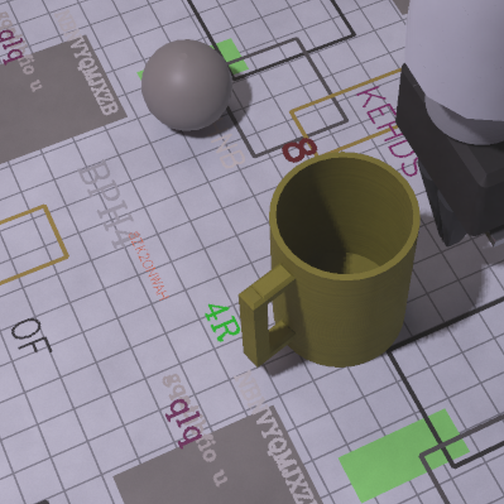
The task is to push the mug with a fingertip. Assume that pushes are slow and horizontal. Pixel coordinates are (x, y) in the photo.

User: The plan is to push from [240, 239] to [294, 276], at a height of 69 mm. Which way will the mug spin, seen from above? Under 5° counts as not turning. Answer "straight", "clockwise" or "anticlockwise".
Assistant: anticlockwise
